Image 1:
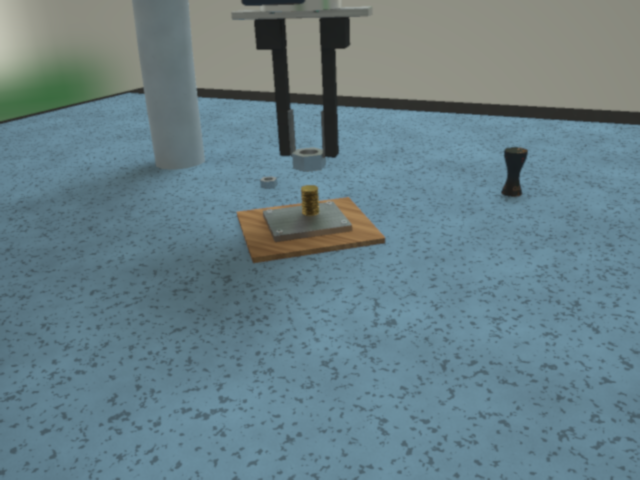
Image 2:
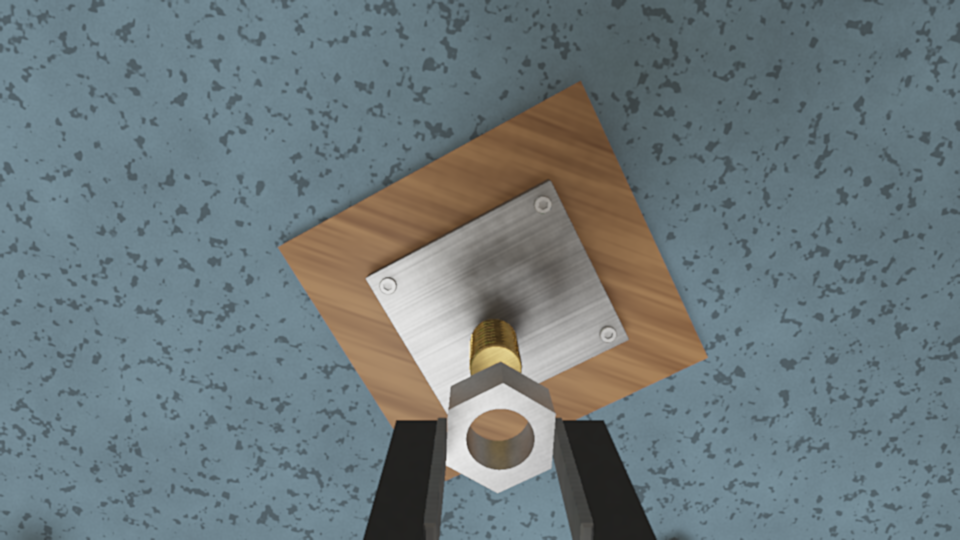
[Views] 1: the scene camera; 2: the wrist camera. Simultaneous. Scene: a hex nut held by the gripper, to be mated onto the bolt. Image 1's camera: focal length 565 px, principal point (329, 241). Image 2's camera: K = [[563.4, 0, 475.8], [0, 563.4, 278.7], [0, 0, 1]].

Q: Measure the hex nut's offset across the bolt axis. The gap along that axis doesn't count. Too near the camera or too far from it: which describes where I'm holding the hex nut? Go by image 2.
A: Too far from it.

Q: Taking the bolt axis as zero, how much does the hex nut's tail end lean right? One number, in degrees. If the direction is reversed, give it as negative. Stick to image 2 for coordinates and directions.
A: 0

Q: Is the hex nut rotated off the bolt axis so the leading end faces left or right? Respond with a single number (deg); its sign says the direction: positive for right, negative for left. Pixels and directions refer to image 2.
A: 0
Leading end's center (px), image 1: (309, 167)
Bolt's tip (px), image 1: (309, 187)
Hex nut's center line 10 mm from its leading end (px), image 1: (309, 155)
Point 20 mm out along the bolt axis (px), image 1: (308, 165)
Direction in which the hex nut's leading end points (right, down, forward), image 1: [0.04, 0.91, 0.42]
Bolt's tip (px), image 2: (496, 370)
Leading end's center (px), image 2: (498, 412)
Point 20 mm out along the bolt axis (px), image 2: (498, 402)
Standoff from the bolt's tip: 17 mm
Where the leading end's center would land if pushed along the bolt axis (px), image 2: (496, 384)
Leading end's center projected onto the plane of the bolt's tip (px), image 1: (310, 185)
